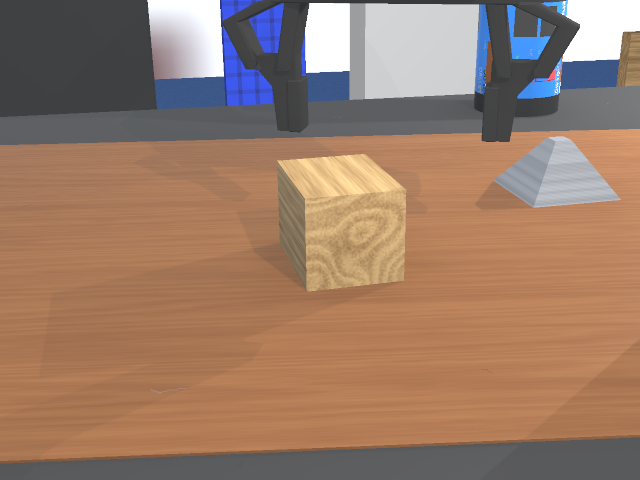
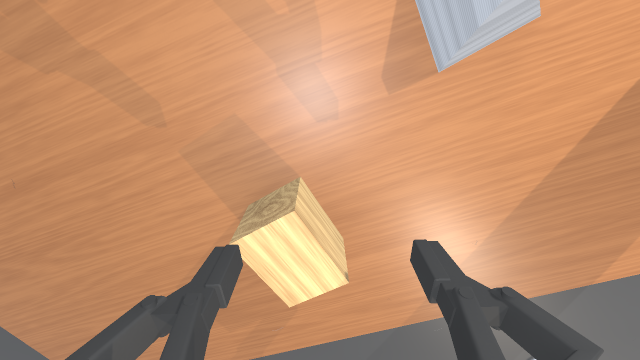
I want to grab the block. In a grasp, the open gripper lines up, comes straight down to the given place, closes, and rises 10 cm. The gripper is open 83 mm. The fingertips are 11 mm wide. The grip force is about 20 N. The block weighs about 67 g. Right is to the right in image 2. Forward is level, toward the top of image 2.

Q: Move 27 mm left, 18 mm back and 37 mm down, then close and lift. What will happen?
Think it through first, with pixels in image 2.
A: Open fingertips: [220, 234] and [345, 231]
Their height above the table: 19 mm
Way in: clear.
The fingers overlap it by 23 mm from their tips.
Width at the pads: 55 mm
Once gripped, the pads press on it about 20° from head-on.
Weight: about 67 g
Center of mass: [295, 240], 6 mm horizontally from the middle of where it's gripped
The pads can hold that.
Answer: It's held firmly, and lifts cleanly.
